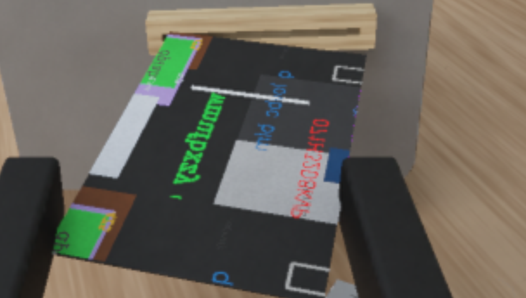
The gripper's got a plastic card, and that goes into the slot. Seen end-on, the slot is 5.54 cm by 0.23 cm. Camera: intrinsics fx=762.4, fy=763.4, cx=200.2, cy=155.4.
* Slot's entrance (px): (259, 34)
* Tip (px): (265, 43)
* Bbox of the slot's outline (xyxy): [161, 27, 360, 41]
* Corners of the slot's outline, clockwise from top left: (161, 33), (360, 27), (360, 35), (162, 41)
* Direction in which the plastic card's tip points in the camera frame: [0.25, -0.62, 0.75]
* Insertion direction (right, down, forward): [0.06, -0.55, 0.83]
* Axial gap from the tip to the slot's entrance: 7 mm
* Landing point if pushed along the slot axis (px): (265, 32)
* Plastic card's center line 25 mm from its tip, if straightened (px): (266, 88)

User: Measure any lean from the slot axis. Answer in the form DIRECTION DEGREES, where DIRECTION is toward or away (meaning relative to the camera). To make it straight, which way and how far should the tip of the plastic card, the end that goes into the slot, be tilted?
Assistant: away 5

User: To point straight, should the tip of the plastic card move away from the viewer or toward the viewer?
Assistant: away

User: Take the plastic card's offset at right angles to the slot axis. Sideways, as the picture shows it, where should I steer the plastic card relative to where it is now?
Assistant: Further left

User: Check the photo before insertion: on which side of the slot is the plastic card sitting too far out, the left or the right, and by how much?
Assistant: The right, 2 mm

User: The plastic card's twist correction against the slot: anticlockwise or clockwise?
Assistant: The twist correction is anticlockwise.

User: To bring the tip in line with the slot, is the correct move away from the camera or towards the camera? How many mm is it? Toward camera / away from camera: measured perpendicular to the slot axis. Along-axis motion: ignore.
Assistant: Away, 1 mm

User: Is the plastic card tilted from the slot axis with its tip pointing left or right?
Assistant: Right
